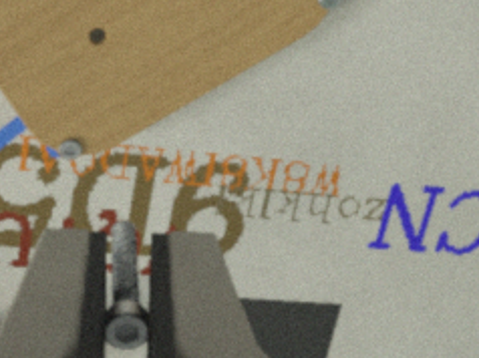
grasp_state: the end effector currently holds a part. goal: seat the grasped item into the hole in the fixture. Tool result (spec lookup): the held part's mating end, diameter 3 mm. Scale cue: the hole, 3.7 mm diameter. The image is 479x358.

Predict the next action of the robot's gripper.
Swing the part's tail end 6° right, pivoting on its tip. Shift the part 4 mm right. Then slide it straight in.

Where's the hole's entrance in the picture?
(98, 36)

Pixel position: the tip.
(123, 230)

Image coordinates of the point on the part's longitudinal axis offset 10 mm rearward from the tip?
(125, 279)

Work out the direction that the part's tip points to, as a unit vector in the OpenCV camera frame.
[-0.03, -0.38, 0.93]

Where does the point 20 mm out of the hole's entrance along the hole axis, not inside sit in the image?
(106, 65)

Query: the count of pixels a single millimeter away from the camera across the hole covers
4.5

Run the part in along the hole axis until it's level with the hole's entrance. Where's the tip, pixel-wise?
(82, 41)
